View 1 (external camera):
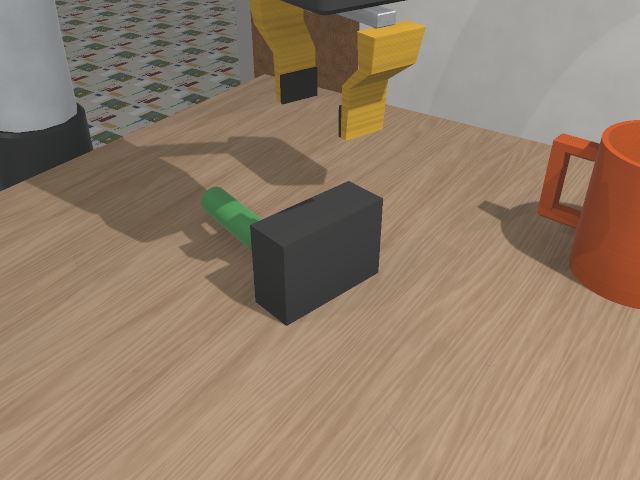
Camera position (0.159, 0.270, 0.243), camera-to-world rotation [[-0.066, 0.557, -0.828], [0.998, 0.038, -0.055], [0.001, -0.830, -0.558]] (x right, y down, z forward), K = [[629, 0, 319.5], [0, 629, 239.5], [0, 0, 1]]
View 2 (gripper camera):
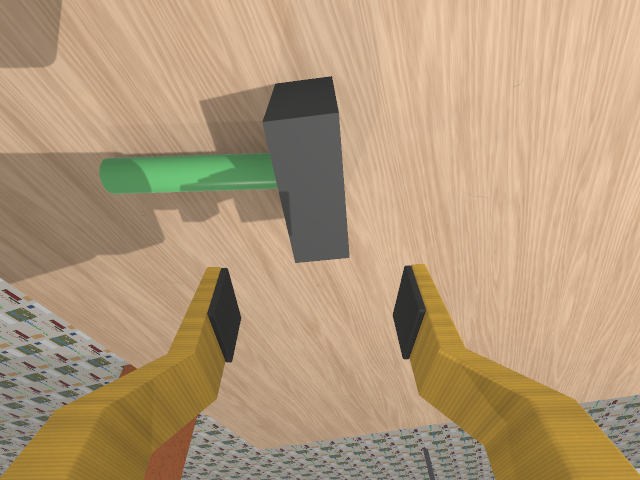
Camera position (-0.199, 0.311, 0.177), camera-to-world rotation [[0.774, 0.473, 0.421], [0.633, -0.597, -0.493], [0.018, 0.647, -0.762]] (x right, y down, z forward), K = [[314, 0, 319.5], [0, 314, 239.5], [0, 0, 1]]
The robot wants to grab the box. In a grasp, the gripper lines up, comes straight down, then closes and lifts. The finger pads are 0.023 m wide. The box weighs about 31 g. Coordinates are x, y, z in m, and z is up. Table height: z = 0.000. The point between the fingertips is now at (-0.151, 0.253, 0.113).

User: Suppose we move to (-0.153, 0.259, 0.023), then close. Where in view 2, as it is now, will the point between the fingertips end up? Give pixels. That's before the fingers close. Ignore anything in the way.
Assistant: (318, 150)

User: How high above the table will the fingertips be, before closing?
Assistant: 0.023 m

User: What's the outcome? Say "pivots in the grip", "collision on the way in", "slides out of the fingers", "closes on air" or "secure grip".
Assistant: secure grip

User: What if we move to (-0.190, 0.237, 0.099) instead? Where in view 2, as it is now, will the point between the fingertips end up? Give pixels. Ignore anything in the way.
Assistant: (189, 236)

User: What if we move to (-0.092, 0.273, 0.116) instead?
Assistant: (484, 337)
